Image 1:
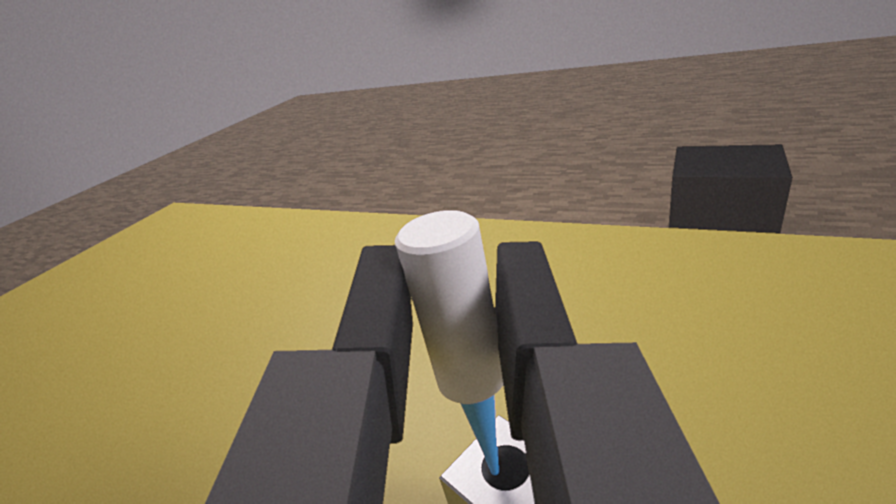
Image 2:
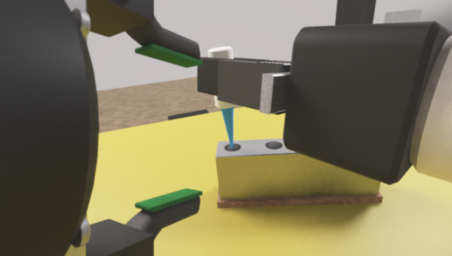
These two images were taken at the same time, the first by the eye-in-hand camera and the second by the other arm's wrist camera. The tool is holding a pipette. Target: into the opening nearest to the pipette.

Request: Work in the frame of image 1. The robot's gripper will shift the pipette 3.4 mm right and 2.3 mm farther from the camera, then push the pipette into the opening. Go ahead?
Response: No. Swing the pipette's top 2° closer to the camera, pivoting on its tip. Then make that move, and push it straight in.
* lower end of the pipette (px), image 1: (494, 471)
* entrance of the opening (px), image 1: (505, 466)
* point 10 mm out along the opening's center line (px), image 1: (501, 446)
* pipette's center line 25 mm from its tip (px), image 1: (480, 412)
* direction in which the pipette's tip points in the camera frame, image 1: [0.20, 0.86, 0.48]
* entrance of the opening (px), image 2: (232, 147)
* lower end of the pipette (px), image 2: (232, 147)
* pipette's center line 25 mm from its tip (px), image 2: (228, 119)
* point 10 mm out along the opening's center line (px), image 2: (231, 136)
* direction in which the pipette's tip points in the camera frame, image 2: [0.12, 0.92, 0.38]
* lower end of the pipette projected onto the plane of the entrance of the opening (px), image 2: (232, 149)
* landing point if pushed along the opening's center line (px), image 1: (495, 476)
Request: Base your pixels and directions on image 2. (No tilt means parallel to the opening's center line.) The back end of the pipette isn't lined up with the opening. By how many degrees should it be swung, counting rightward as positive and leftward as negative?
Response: +2°
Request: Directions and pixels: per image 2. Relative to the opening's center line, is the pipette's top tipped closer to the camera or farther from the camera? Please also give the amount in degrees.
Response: 1° farther
